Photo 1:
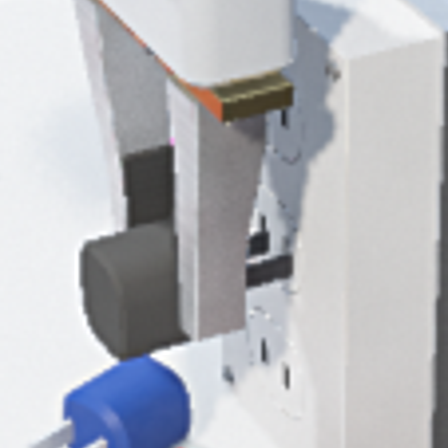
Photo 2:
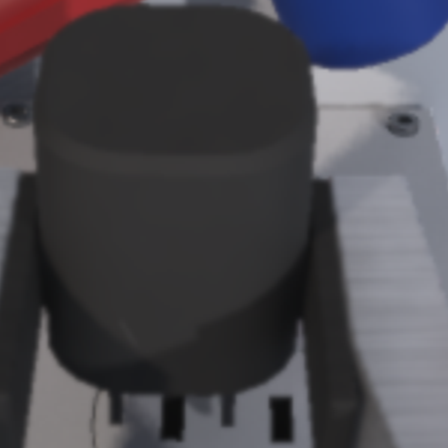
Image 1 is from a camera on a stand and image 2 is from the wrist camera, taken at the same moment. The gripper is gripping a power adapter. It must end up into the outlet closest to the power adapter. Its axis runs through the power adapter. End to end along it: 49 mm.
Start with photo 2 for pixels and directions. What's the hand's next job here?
Move the power adapter 6.5 mm right. Then push it straight in.
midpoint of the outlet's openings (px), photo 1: (273, 238)
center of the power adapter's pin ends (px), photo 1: (281, 252)
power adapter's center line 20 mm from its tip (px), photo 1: (208, 272)
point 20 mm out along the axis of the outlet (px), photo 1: (201, 258)
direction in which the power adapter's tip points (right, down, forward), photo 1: [0.89, -0.27, 0.36]
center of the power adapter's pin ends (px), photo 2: (171, 409)
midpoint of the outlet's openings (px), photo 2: (227, 418)
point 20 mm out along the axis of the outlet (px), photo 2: (234, 301)
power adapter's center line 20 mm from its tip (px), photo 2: (173, 291)
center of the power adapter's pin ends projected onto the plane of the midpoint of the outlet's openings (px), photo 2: (171, 415)
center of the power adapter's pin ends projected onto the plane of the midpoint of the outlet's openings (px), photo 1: (285, 251)
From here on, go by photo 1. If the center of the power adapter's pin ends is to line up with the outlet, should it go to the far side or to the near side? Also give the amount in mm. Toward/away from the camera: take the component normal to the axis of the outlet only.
far side, 5.2 mm
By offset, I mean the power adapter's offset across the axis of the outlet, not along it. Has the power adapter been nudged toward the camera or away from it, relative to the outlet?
Toward it
